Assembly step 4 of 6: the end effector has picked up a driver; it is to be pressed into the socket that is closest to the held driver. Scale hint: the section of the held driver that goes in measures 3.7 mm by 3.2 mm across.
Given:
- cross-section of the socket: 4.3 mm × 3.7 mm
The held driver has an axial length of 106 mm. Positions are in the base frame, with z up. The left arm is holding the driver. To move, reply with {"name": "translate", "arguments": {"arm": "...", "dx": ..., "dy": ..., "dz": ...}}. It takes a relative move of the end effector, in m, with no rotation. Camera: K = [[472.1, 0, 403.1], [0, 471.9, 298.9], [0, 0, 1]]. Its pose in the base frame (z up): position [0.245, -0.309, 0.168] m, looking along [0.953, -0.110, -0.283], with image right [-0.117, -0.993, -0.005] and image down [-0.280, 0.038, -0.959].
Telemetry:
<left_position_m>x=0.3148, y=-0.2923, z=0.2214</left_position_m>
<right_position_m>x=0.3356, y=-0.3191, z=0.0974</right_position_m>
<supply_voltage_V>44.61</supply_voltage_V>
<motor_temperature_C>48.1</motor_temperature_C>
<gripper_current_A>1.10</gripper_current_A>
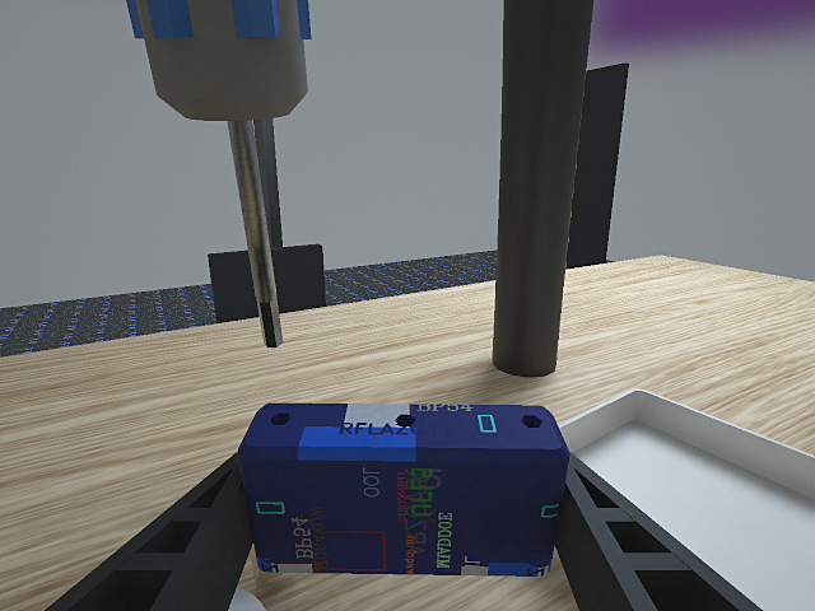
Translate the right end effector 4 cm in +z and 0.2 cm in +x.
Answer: {"name": "translate", "arguments": {"arm": "right", "dx": 0.0020, "dy": 0.0000, "dz": 0.0400}}
